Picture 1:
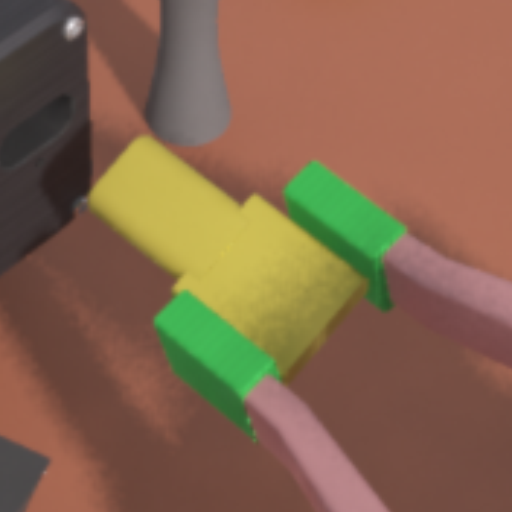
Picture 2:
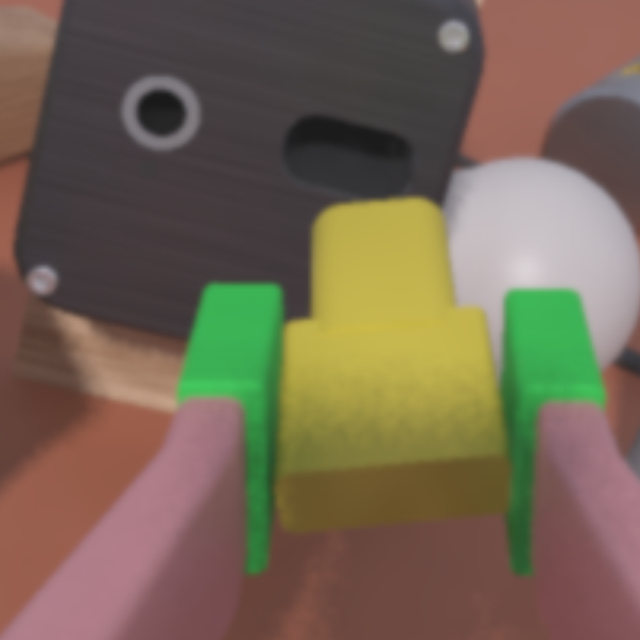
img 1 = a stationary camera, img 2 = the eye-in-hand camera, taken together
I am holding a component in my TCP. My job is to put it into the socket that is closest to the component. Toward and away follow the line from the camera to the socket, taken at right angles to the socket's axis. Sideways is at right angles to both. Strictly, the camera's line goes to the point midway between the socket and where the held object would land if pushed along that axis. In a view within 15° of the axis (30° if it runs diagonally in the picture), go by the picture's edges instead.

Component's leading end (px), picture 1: [117, 172]
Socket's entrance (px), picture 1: [37, 132]
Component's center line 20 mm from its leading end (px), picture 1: [203, 238]
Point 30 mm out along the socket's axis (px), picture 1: [154, 225]
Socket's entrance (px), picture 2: [348, 159]
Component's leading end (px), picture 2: [379, 231]
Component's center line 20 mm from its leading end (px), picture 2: [385, 326]
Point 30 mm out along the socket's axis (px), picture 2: [339, 253]
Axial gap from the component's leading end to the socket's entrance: 15.3 mm
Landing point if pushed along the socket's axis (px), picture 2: [381, 185]
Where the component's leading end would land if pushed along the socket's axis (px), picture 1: [59, 125]
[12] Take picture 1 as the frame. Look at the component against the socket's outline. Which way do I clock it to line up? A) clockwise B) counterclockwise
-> A
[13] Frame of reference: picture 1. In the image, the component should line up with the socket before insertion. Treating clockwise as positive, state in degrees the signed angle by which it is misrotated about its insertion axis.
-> -19°
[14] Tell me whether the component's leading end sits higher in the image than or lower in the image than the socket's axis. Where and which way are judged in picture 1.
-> Higher
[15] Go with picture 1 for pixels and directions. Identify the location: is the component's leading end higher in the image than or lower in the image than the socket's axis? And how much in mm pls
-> 3.4 mm higher
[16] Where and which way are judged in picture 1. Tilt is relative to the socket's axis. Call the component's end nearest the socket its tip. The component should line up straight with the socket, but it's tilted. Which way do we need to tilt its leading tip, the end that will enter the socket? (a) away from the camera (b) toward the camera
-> a
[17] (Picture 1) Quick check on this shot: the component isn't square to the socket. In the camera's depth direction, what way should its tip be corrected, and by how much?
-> Away from the camera, 9°
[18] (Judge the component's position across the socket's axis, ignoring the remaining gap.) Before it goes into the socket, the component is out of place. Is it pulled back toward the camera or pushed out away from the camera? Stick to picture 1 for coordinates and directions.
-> Pushed out
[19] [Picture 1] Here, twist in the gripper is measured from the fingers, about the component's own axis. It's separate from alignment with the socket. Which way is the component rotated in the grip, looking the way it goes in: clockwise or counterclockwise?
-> counterclockwise
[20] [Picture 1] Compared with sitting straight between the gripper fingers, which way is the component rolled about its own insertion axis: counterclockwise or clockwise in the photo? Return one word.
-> counterclockwise
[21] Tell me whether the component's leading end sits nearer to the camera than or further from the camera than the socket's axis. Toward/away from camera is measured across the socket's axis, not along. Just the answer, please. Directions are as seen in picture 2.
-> Further
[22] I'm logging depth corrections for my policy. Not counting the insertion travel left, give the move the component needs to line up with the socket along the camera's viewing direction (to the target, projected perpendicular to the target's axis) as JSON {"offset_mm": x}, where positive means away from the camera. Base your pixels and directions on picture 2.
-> {"offset_mm": -3.4}
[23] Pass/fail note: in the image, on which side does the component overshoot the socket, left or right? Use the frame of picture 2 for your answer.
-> Right
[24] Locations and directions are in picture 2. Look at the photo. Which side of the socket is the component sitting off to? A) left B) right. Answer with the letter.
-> B
